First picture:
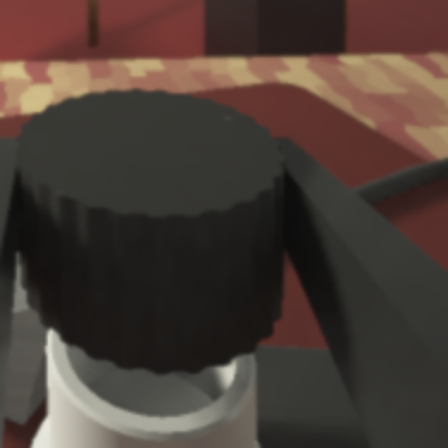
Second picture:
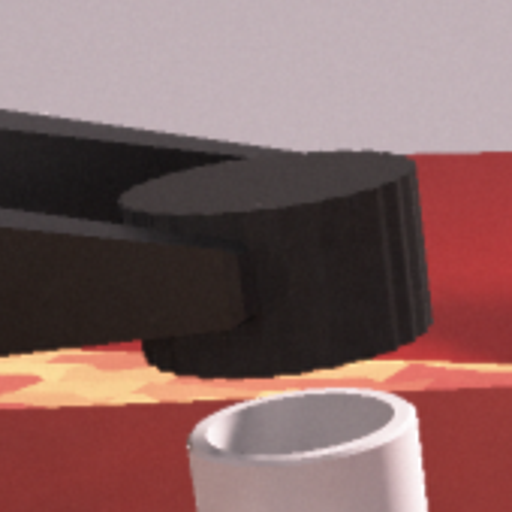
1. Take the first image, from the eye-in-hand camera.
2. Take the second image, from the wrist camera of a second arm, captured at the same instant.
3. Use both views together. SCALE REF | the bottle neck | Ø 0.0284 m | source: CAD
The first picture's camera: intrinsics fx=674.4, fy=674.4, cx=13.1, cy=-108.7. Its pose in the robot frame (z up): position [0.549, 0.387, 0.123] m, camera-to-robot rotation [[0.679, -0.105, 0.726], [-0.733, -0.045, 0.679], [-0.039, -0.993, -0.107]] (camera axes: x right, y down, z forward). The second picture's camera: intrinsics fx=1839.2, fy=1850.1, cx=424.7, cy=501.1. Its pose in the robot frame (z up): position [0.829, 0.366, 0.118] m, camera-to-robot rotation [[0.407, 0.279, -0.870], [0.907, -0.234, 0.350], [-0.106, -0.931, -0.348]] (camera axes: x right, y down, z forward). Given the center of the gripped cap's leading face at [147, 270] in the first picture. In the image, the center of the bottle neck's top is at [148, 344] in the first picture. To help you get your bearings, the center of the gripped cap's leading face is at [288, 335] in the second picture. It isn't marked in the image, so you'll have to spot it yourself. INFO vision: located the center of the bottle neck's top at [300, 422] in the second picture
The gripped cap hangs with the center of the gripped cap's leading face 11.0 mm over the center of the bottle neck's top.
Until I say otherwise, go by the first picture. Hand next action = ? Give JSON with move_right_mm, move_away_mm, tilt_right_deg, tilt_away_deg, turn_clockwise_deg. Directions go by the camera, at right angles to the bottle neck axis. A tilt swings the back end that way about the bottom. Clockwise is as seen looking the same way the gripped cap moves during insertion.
{"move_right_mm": 0.0, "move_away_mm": 0.0, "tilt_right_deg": 0, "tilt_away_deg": 0, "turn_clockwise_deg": 0}
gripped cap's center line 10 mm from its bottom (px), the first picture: [145, 202]
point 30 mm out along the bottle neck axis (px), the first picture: [144, 139]
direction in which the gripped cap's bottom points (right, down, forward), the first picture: [0.04, 0.99, 0.11]
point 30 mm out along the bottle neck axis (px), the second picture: [267, 179]
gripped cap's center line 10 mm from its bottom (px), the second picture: [277, 254]
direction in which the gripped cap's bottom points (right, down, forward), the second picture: [0.11, 0.93, 0.35]
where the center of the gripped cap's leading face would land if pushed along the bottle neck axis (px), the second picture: [300, 422]
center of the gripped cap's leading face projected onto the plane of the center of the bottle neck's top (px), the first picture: [148, 344]
